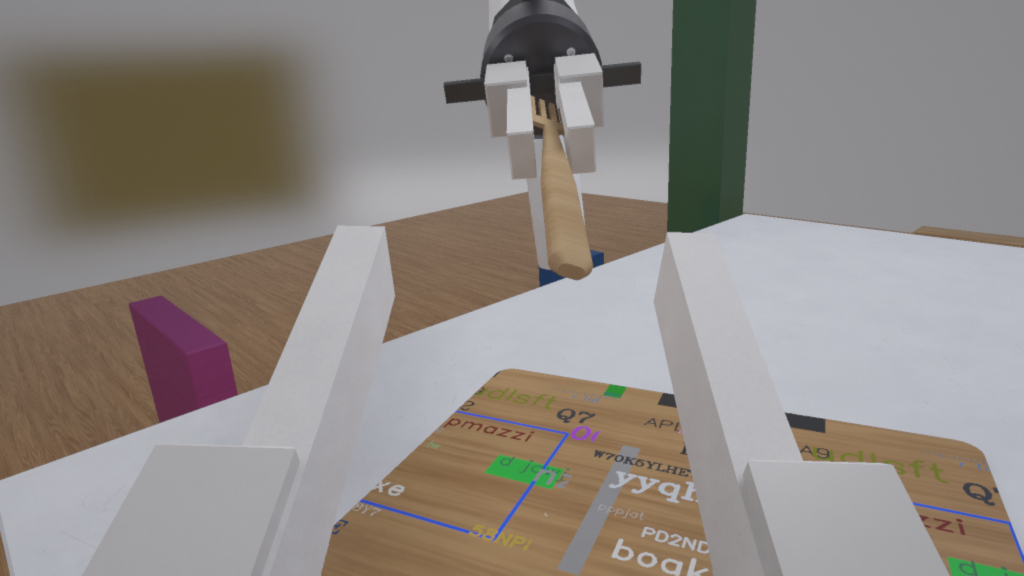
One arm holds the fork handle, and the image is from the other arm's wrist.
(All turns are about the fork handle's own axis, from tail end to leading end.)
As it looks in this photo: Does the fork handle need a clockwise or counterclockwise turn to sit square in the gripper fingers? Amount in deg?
25° counterclockwise
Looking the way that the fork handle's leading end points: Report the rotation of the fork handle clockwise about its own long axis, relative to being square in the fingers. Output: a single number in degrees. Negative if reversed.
-25
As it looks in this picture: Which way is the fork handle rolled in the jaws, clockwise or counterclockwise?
Clockwise
